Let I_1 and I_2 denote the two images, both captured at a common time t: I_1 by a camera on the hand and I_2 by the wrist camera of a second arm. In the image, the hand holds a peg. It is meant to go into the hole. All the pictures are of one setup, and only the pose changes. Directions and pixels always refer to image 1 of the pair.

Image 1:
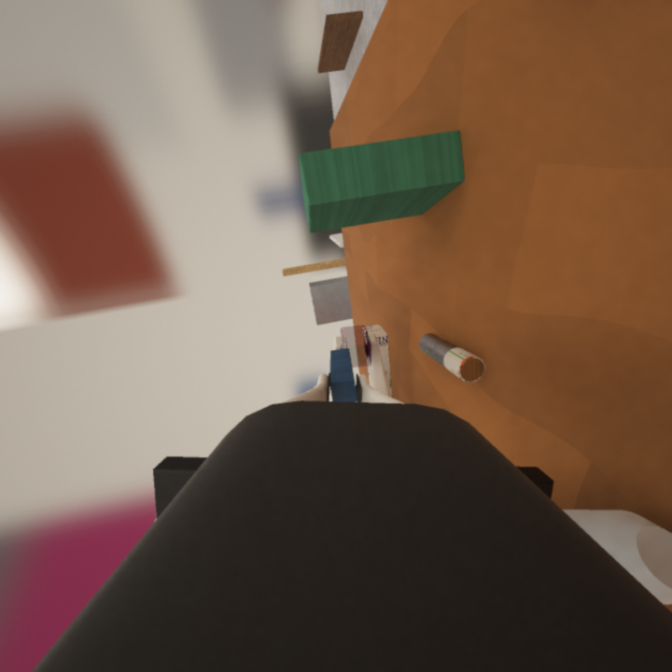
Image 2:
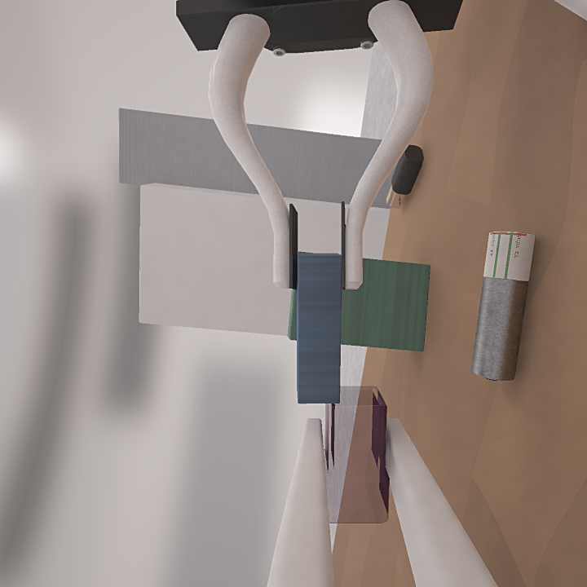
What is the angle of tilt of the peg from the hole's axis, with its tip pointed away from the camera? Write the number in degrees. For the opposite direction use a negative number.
0

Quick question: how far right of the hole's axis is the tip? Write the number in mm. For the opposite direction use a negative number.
-12.7

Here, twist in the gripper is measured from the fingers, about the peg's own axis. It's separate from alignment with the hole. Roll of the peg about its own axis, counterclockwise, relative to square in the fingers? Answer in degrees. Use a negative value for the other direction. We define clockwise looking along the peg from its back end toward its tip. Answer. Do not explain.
9
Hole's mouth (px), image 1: [358, 355]
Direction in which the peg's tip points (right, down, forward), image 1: [-0.01, -0.32, 0.95]

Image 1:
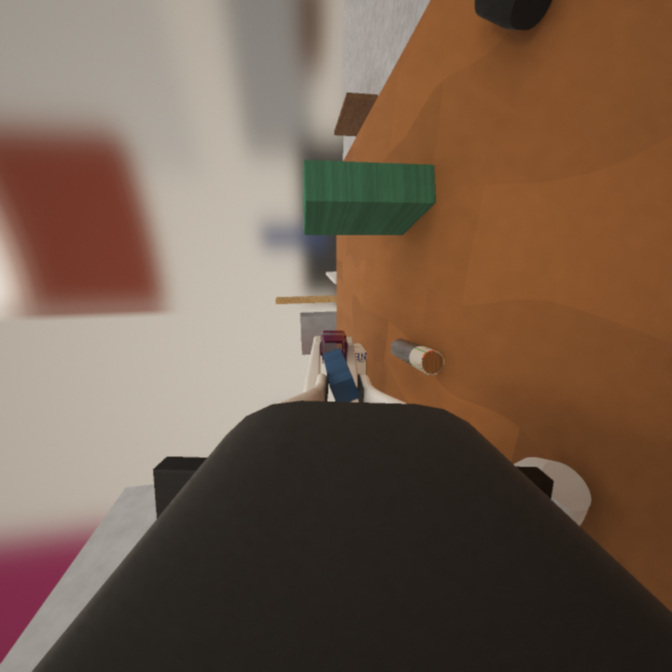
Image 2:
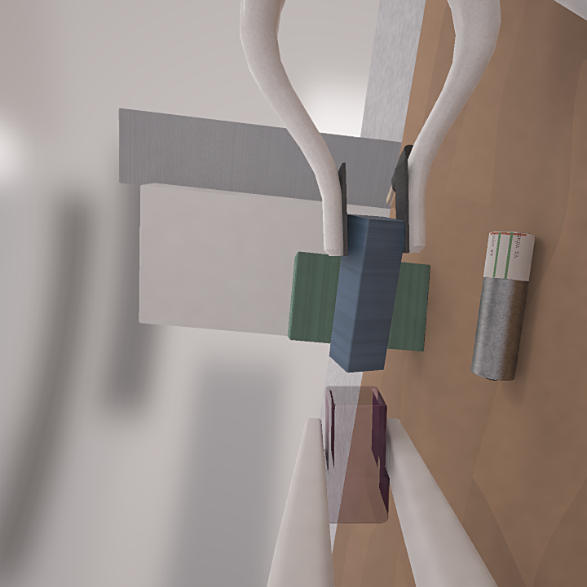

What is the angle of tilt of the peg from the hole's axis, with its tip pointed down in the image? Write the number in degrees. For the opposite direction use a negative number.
-7

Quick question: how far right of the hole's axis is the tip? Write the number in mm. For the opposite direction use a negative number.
-0.1

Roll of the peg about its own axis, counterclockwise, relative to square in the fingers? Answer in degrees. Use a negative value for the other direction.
21
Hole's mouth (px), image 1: [334, 352]
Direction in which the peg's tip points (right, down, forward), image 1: [-0.13, -0.30, 0.95]

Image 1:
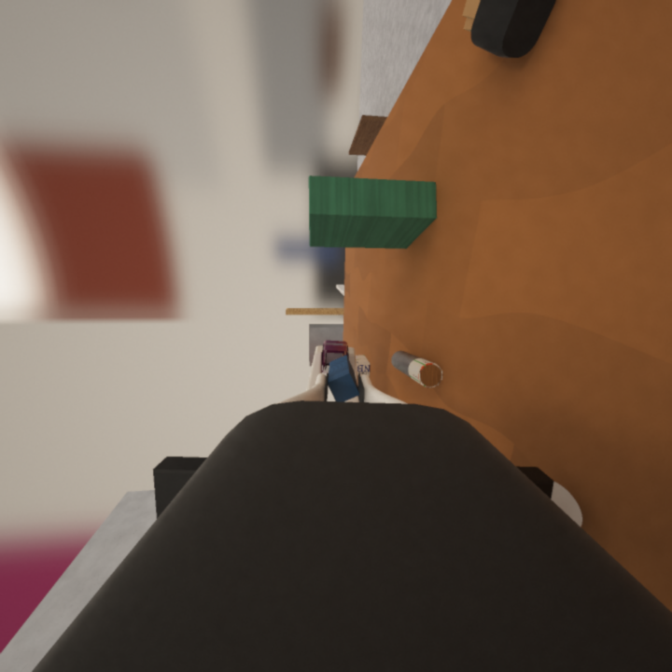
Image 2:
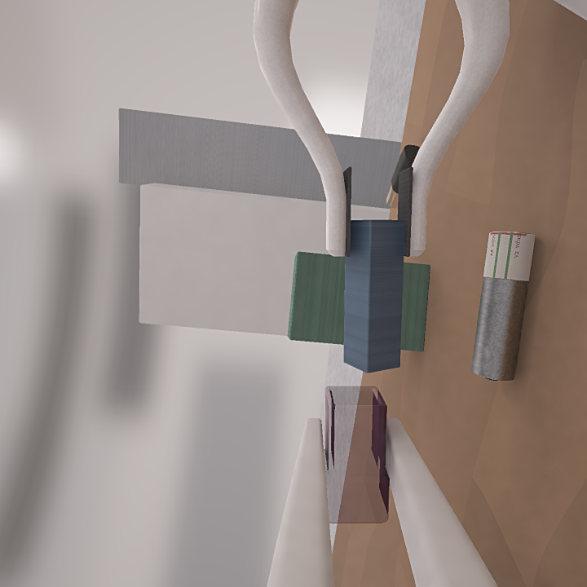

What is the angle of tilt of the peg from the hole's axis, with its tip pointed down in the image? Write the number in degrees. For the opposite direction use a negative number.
0

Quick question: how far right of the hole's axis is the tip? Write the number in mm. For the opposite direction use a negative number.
5.4

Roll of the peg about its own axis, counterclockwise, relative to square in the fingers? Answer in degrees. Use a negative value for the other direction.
26
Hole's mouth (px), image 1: [334, 362]
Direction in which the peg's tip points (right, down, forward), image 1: [0.01, -0.14, 0.99]

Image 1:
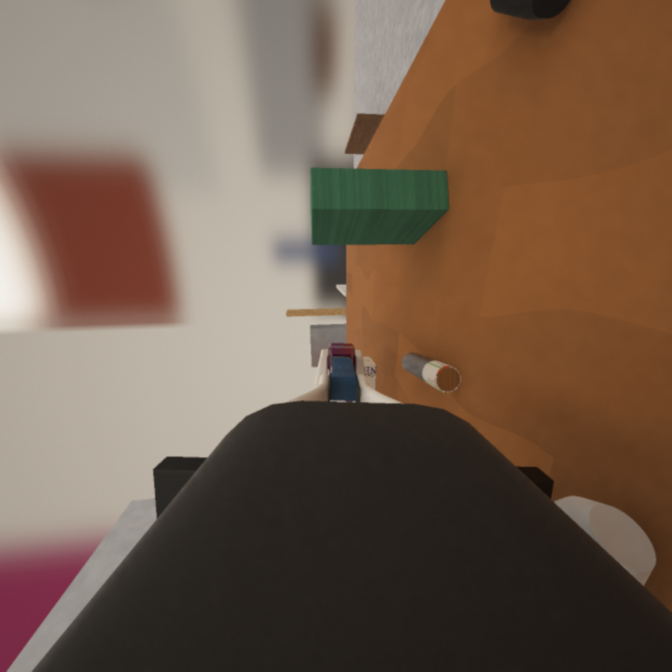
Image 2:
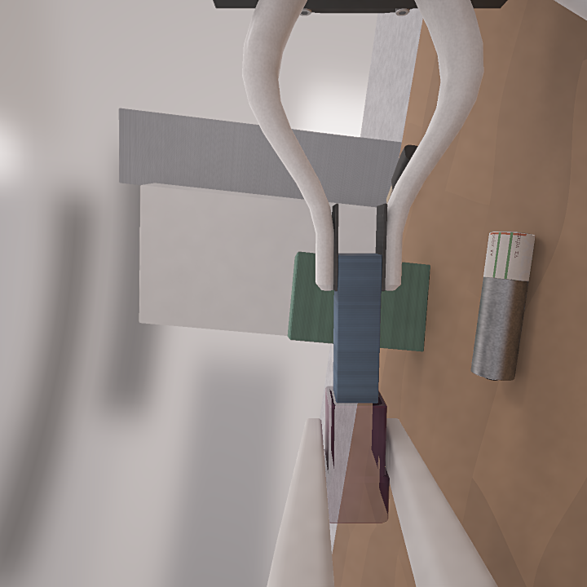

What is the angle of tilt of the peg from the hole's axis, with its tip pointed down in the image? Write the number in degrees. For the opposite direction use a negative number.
0

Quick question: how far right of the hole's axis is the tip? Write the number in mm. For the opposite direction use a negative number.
0.0

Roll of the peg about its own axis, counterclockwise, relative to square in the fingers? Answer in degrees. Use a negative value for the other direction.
0
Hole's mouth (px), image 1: [341, 366]
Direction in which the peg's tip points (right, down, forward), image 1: [0.01, -0.14, 0.99]

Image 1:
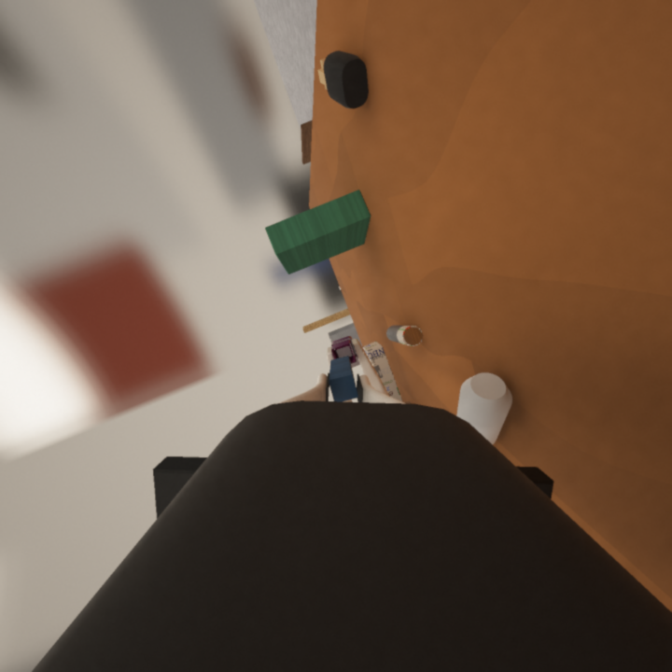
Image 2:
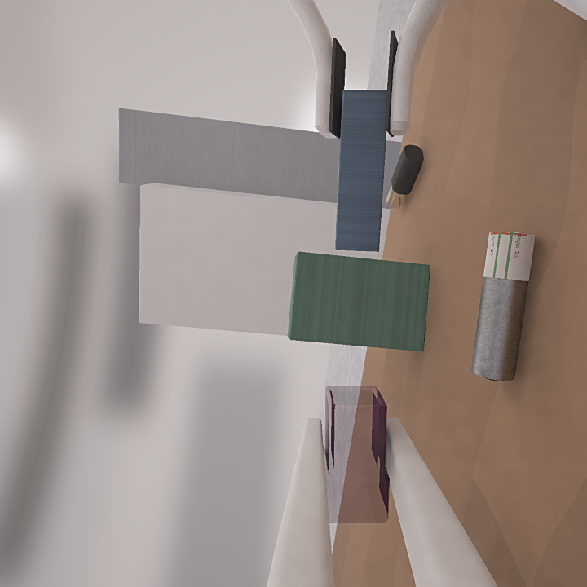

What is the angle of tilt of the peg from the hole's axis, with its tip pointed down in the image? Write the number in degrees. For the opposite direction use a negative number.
0

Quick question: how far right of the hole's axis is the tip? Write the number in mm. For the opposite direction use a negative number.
-1.0

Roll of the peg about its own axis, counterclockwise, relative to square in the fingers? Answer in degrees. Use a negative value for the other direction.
16
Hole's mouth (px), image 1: [344, 355]
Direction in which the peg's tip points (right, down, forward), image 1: [0.01, -0.14, 0.99]

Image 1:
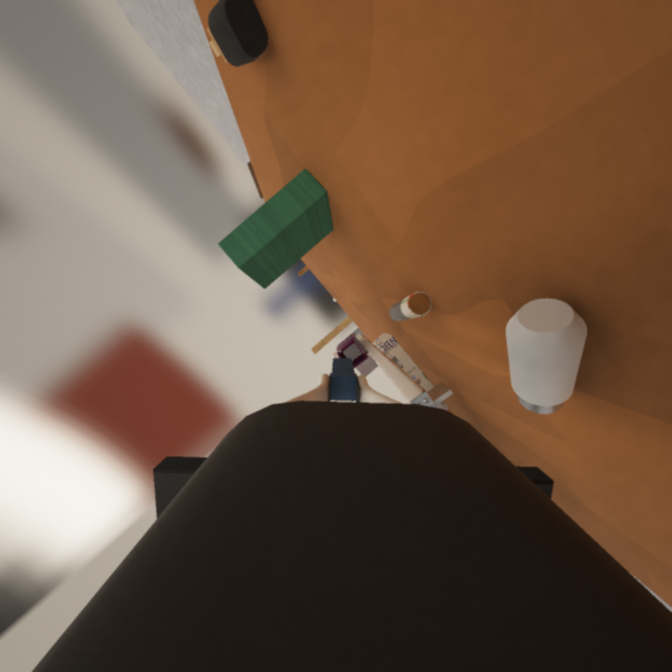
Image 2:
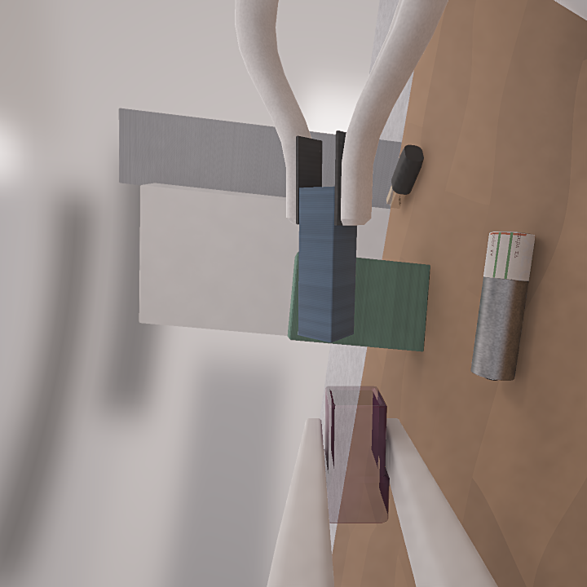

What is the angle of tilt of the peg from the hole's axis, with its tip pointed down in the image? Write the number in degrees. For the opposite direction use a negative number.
-1

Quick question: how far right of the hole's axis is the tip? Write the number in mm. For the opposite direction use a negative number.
-8.5

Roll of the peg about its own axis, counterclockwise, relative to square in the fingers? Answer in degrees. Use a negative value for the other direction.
0
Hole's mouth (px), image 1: [352, 355]
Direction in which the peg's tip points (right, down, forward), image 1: [0.01, -0.13, 0.99]
